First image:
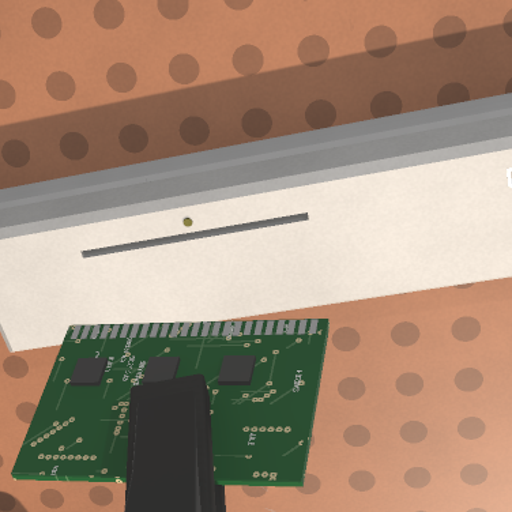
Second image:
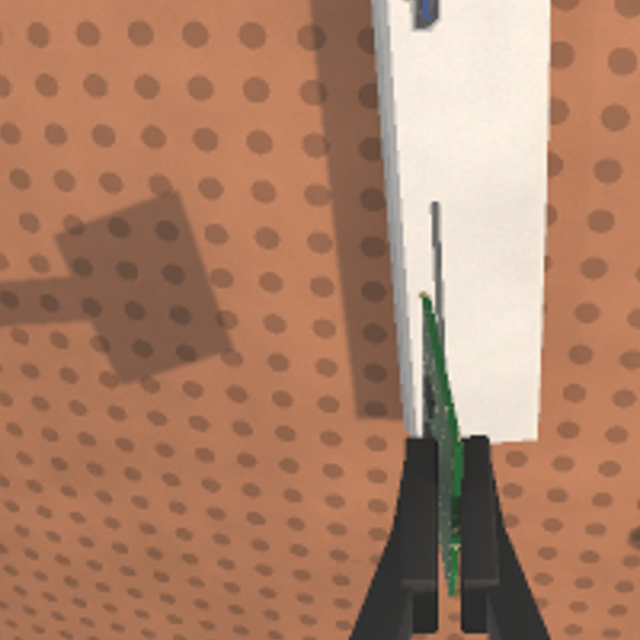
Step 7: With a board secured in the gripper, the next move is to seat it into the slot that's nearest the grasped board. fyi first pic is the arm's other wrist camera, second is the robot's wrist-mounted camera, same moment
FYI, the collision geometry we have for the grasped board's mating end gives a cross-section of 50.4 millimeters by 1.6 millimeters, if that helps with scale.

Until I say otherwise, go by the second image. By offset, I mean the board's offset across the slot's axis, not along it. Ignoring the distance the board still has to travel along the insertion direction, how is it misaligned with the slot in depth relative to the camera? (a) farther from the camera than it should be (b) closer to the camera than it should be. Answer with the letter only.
b
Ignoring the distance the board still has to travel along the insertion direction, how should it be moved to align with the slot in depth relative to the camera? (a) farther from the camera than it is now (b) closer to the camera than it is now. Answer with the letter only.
a
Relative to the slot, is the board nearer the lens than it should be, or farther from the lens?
Nearer
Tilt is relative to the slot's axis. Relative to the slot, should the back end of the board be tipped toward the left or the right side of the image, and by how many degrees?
Toward the left side, 4 degrees
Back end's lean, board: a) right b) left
a
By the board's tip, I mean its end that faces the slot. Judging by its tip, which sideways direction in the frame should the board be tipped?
Right
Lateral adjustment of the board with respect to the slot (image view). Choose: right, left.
Right
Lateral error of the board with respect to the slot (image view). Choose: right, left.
Left
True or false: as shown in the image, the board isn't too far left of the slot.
False
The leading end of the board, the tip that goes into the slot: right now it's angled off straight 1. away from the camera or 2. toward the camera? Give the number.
2
